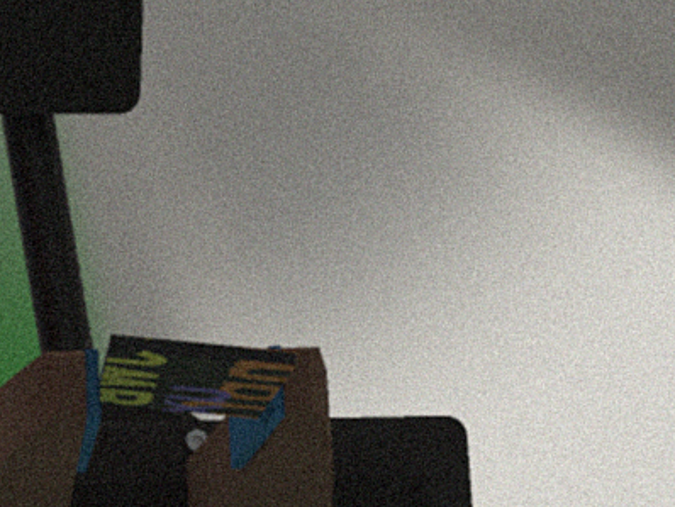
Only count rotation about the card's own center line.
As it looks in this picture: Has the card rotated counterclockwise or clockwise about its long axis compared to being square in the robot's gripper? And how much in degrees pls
7 degrees clockwise

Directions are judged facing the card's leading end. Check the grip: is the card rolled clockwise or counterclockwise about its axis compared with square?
clockwise

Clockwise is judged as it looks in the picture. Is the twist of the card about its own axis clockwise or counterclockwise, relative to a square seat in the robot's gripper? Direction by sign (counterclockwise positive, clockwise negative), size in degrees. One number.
-7
